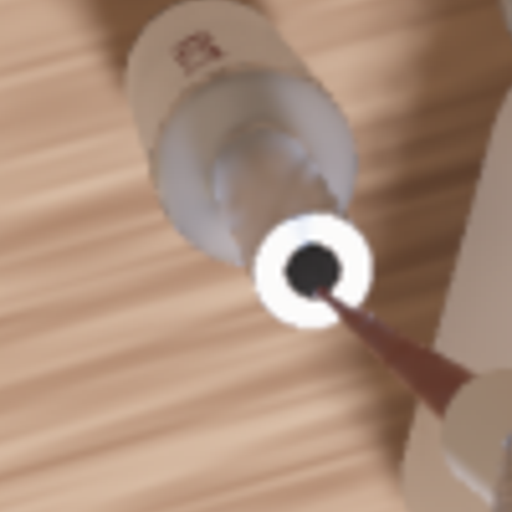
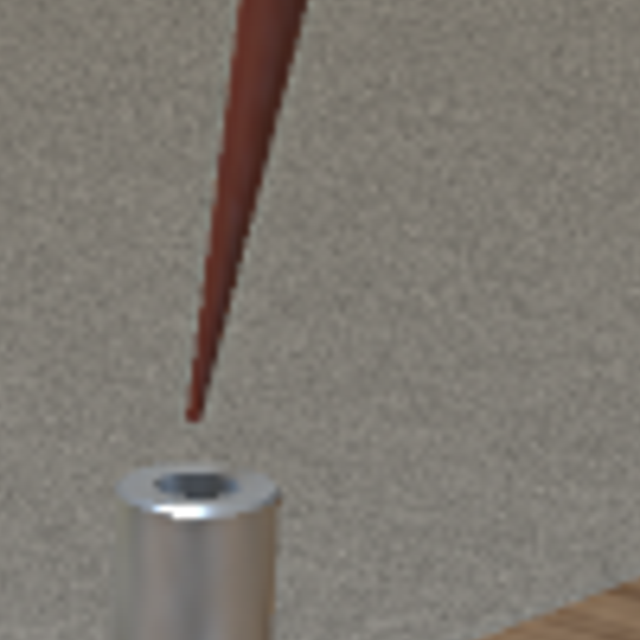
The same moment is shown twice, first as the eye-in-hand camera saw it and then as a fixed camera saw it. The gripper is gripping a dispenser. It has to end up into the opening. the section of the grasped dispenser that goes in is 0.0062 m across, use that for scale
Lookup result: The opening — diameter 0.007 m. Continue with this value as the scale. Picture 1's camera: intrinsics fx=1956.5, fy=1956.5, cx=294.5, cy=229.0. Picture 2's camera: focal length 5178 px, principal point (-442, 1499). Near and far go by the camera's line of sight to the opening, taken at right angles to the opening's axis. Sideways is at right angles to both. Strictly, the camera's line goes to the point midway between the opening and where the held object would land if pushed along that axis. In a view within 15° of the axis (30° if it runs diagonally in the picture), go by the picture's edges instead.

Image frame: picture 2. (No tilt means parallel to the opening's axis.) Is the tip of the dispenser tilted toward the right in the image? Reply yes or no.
no
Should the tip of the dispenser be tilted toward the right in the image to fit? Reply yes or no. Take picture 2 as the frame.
yes
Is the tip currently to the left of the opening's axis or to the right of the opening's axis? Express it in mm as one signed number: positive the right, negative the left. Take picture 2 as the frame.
-0.7
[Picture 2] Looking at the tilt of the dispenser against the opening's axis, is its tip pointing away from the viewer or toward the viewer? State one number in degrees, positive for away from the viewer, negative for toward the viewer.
+9
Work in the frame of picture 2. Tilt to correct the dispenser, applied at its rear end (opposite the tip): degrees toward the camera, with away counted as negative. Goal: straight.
-9°
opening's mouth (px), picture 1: (313, 271)
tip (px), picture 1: (321, 292)
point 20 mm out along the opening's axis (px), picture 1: (343, 326)
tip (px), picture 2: (193, 419)
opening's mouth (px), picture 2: (198, 485)
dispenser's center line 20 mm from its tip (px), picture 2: (237, 186)
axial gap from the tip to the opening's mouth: 5.6 mm
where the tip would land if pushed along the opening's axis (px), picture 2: (190, 487)
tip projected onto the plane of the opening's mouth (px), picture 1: (313, 278)
